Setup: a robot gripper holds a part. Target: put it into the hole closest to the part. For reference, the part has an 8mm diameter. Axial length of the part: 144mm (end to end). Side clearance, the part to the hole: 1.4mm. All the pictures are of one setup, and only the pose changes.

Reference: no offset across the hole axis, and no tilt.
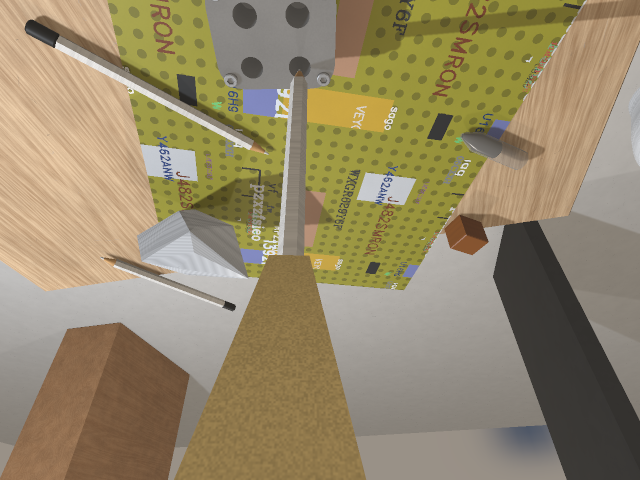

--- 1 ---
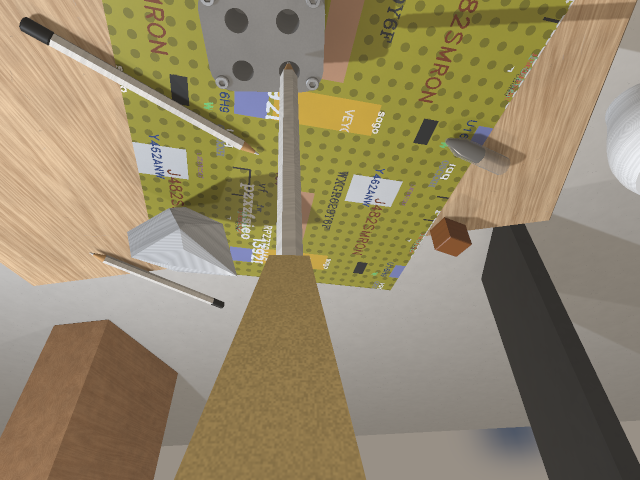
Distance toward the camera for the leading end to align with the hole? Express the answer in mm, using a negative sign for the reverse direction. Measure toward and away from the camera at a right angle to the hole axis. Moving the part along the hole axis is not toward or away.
-8.1
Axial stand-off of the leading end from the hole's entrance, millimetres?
7.0 mm
